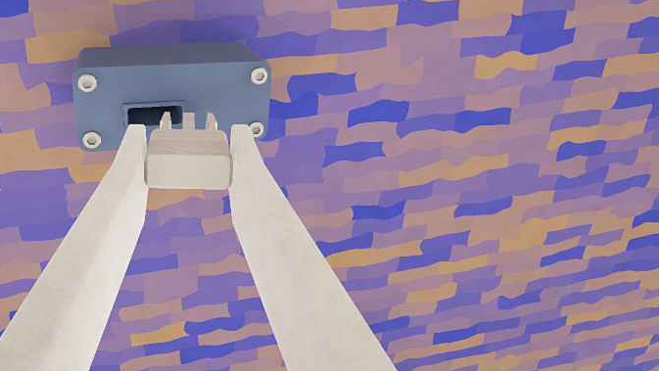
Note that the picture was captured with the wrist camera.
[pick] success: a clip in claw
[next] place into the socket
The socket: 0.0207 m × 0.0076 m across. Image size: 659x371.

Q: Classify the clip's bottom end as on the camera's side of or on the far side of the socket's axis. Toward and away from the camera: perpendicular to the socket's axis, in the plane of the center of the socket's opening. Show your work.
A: Tip at (188, 121), socket at (155, 116)
Gap along the axis ≈ 6.5 mm
Pushed straight in, it lands at (185, 114)
Its miss has a component of 9.1 px away from the camera
Scale that way ≈ 2.42 px/mm
Offset = 9.1 / 2.42 = 3.8 mm
So: Far side
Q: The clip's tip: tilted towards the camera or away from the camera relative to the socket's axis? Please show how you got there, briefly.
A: Tip at (188, 121)
30 mm back along its center line: (188, 150)
If it were straight, that would be at (205, 157)
The difference has a component of 11.8 px towards the camera
At about 2.89 px/mm, that's 11.8 / 2.89 = 4.1 mm
Its back end leans asin(4.1 / 30) = 8° that way, so its tip points away from the camera
So: Away
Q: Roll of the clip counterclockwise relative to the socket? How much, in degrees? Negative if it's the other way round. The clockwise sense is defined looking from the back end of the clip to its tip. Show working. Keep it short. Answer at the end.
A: Across its tip, its midline runs from (164, 120) to (212, 121)
Matched to the socket, that would run from (164, 121) to (212, 121)
So it's rolled about 1° clockwise
So: -1
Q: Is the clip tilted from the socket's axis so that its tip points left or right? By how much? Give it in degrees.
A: Right, 8°
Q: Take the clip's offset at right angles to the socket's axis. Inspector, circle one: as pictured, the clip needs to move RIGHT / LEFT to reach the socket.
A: Left
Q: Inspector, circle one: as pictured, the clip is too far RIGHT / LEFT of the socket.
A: Right
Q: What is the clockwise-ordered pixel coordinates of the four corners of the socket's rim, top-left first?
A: (127, 108), (182, 105), (182, 123), (128, 127)
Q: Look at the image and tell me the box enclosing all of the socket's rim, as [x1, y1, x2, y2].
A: [127, 105, 182, 127]
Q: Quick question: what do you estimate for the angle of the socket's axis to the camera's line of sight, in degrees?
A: 22°
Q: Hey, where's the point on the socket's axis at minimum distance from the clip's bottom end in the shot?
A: (156, 122)
